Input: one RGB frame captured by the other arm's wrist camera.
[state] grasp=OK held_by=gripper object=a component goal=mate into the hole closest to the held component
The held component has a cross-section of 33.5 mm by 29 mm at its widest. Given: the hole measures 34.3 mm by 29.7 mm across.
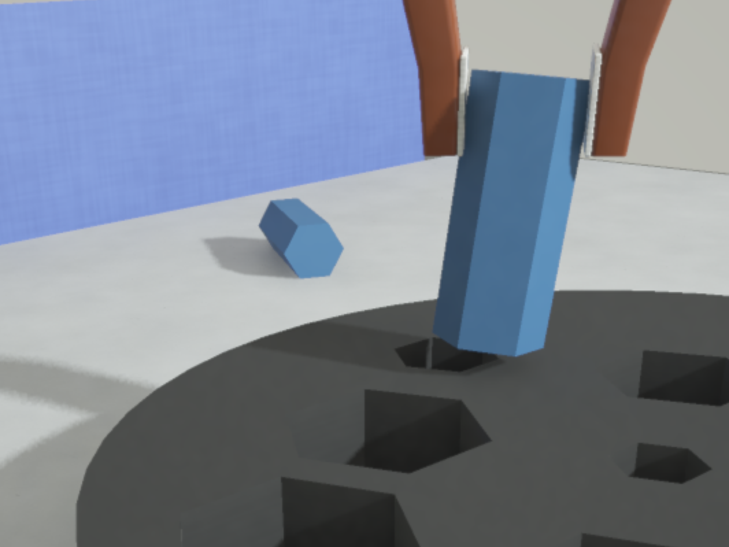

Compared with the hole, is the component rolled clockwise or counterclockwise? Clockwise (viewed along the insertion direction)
counterclockwise
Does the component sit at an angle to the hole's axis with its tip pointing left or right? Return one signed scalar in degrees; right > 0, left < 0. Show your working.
Tip at [487, 340]
50 mm back along its center line: [515, 171]
If it were straight, that would be at [494, 172]
The difference has a component of 21.4 px right
At about 3.59 px/mm, that's 21.4 / 3.59 = 6.0 mm
Its back end leans asin(6.0 / 50) = 7° that way, so its tip points left
=> -7
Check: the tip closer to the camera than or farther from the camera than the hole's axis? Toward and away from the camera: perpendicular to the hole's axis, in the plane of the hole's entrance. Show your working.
Tip at [487, 340], hole at [445, 353]
Gap along the axis ≈ 8.2 mm
Pushed straight in, it lands at [486, 365]
Its miss has a component of 10.8 px closer to the camera
Scale that way ≈ 1.08 px/mm
Offset = 10.8 / 1.08 = 10.0 mm
=> closer
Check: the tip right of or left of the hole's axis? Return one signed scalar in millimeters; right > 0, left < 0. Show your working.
Tip at [487, 340], hole at [445, 353]
Gap along the axis ≈ 8.2 mm
Pushed straight in, it lands at [486, 365]
Its miss has a component of 40.9 px right
Scale that way ≈ 3.24 px/mm
Offset = 40.9 / 3.24 = 12.6 mm
=> 12.6
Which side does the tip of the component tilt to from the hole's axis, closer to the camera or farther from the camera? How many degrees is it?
4° closer
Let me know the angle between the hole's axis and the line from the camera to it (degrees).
71
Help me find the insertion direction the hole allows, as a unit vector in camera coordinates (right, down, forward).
[0.05, 0.91, 0.42]
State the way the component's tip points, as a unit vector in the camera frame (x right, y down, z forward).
[-0.08, 0.92, 0.38]
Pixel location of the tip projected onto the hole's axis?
[446, 329]
